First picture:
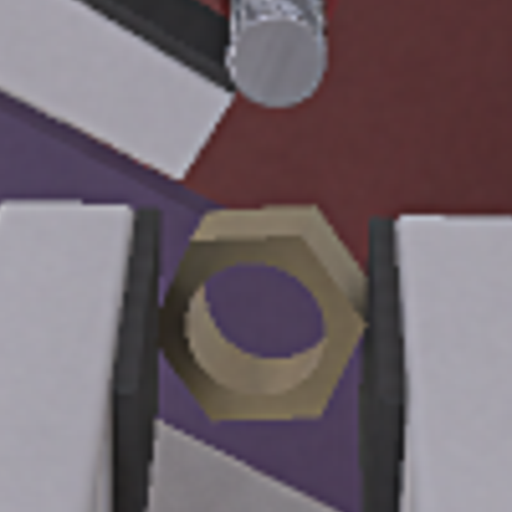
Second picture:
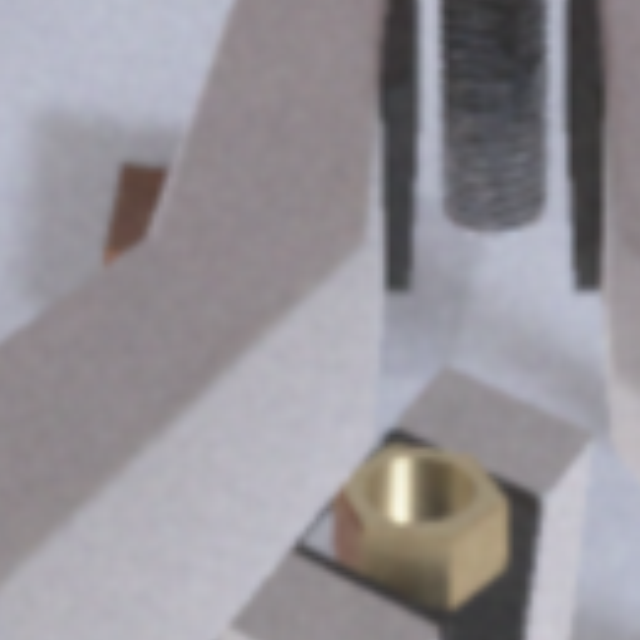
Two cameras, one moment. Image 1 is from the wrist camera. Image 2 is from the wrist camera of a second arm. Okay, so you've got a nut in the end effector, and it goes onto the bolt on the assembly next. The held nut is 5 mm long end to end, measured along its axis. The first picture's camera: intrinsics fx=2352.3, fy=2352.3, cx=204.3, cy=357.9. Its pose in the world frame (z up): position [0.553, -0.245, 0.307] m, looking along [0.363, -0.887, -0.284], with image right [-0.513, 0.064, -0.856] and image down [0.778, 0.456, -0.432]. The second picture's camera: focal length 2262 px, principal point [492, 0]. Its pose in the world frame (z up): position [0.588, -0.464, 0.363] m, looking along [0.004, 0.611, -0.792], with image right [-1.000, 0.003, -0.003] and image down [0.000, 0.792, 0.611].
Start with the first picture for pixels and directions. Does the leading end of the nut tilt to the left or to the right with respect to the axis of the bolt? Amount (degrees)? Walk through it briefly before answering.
Leading end at [271, 296]
10 mm back along its center line: [238, 365]
If it were straight, that would be at [269, 374]
The difference has a component of 30.8 px to the left
At about 20.94 px/mm, that's 30.8 / 20.94 = 1.5 mm
Its back end leans asin(1.5 / 10) = 9° that way, so its leading end points to the right
=> 9 degrees right
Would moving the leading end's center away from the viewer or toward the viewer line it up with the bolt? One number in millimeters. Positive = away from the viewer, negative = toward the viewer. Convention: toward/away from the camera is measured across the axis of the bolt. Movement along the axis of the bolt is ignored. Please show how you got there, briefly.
The first picture: leading end at [271, 296], bolt at [276, 62]
The second picture: leading end at [419, 489], bolt at [494, 208]
Let g be the gap along the axis, d the offset away from the first picture's camera, and s the offset to the right in the first picture
s ≈ 0.1 mm
In the first picture it looks 12.0 mm out along the axis: 0.28 g + 0.96 d = 12.0
In the second picture it looks 17.4 mm out along the axis: 0.81 g - 0.3 d - 0.51 s = 17.4
Solving: g = 23.6 mm, d = 5.6 mm
=> -5.6
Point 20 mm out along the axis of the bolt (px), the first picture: [273, 170]
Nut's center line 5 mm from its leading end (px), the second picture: [418, 556]
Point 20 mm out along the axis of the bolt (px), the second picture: [496, 478]
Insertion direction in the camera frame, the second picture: [-0.01, -0.86, -0.51]
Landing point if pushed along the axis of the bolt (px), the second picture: [410, 178]
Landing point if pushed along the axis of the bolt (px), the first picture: [275, 150]
